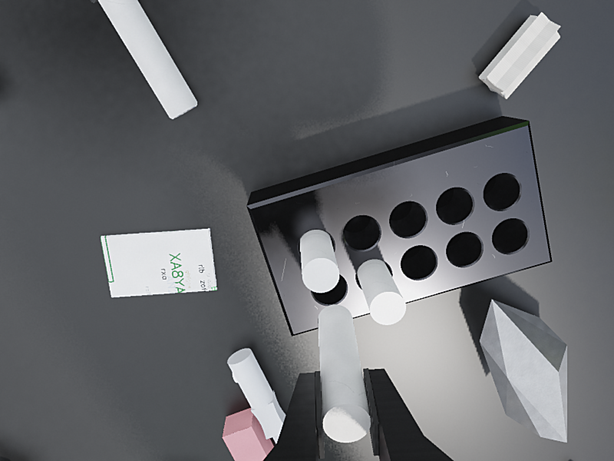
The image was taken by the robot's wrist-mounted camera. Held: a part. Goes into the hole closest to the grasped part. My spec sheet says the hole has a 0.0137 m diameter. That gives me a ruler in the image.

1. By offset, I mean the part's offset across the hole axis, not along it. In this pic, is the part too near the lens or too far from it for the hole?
Too far
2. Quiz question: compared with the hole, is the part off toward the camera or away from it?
Away from it
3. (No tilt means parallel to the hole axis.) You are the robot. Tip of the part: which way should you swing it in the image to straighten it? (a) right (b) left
b
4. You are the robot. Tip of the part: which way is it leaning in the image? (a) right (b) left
a
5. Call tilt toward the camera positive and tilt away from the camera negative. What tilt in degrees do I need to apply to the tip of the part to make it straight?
-3.0°
